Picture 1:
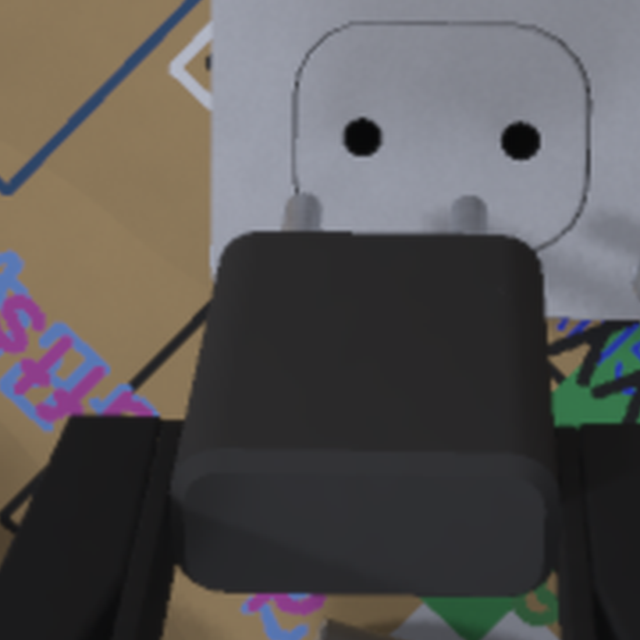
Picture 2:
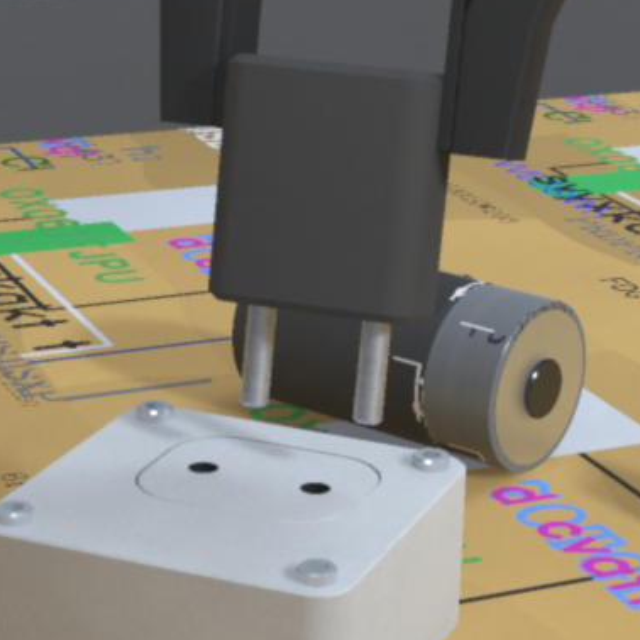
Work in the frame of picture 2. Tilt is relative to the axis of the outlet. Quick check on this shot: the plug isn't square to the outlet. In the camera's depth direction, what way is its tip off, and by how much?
Toward the camera, 13°
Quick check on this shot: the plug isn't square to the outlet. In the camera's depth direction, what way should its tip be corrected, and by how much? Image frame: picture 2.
Away from the camera, 13°
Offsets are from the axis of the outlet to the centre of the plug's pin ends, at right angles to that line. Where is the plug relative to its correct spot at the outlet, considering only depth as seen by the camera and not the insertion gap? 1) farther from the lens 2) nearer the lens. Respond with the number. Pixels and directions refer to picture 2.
1
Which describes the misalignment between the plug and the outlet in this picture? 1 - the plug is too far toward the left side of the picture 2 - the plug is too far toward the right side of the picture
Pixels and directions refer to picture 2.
2
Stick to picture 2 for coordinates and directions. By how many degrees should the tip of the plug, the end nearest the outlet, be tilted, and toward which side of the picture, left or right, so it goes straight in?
4° to the right
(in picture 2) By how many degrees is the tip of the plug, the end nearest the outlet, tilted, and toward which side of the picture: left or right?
4° to the left
